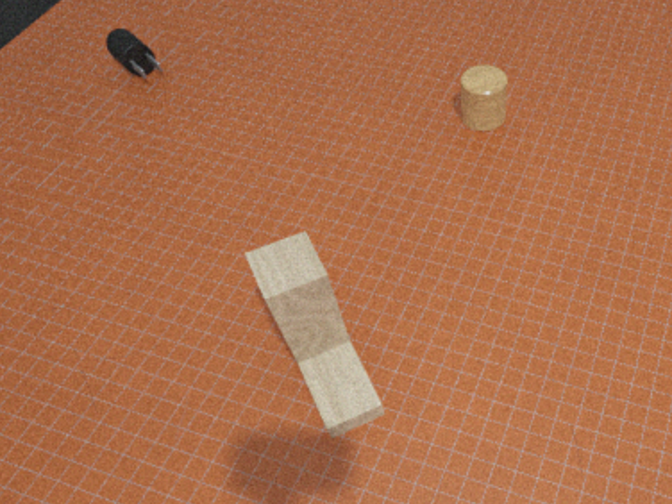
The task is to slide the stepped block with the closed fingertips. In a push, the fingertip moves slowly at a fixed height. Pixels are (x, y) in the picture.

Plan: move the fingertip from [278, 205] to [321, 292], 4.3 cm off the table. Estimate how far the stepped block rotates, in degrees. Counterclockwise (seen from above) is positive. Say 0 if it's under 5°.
-27
